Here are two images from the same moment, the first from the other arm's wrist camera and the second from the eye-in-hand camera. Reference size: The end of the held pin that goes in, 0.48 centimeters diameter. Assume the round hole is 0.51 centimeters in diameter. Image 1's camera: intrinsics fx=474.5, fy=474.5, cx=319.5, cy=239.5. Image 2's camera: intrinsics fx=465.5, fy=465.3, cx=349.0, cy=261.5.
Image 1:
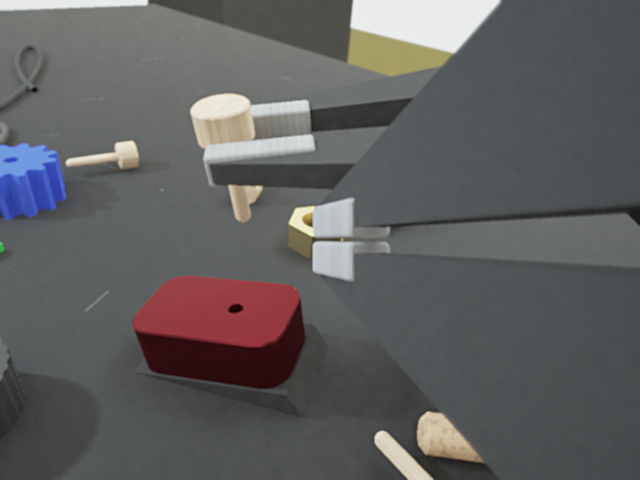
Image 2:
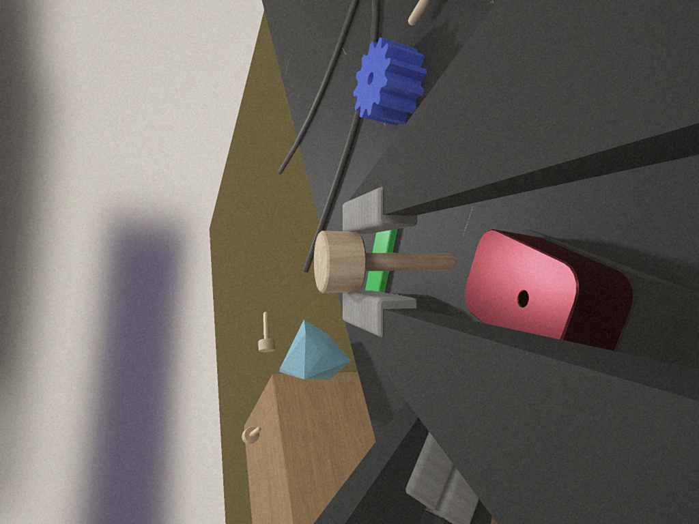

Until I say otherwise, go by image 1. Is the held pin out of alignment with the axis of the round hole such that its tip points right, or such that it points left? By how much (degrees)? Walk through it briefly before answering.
Tip at (244, 220)
30 mm back along its center line: (226, 134)
If it were straight, that would be at (227, 129)
The difference has a component of 2.3 px left
At about 3.57 px/mm, that's 2.3 / 3.57 = 0.6 mm
Its back end leans asin(0.6 / 30) = 1° that way, so its tip points right
Answer: 1° right

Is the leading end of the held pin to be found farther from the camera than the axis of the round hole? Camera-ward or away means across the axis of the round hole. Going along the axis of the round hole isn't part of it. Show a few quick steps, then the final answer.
Image 1: tip at (244, 220), round hole at (235, 308)
Image 2: tip at (455, 261), round hole at (523, 298)
Let g be the gap along the axis, d the offset away from image 1's camera, and s the offset to the right in image 1
s ≈ 8.3 mm
In image 1 it looks 26.3 mm out along the axis: 0.8 g + 0.61 d - 0.02 s = 26.3
In image 2 it looks -7.7 mm across the axis (down is positive): -0.98 d - 0.19 s = -7.7
Solving: g = 28.3 mm, d = 6.2 mm
Answer: yes

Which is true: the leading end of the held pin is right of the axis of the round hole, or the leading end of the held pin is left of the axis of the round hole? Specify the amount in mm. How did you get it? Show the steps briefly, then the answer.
Tip at (244, 220), round hole at (235, 308)
Gap along the axis ≈ 28.6 mm
Pushed straight in, it lands at (257, 292)
Its miss has a component of 24.6 px right
Scale that way ≈ 2.96 px/mm
Offset = 24.6 / 2.96 = 8.3 mm
Answer: 8.3 mm right

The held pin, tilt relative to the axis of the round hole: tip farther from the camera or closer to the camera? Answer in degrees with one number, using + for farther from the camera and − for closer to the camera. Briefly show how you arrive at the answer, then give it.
If it were straight, the held pin would be seen about 63° from end-on
It's seen about 55° from end-on
Its back end leans 63 - 55 = 8° closer to the camera, so its tip points farther from the camera
Answer: +8
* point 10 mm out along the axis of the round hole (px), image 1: (230, 284)
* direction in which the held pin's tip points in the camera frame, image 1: [0.07, 0.78, 0.62]
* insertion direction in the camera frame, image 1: [0.08, 0.85, 0.51]
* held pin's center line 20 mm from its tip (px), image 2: (388, 261)
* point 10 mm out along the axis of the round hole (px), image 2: (495, 295)
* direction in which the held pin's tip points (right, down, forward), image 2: [0.96, 0.00, 0.29]
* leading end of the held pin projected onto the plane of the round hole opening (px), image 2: (541, 274)

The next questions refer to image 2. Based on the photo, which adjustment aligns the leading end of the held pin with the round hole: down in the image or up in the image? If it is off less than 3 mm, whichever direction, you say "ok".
down

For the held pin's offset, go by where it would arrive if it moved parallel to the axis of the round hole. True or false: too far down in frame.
False
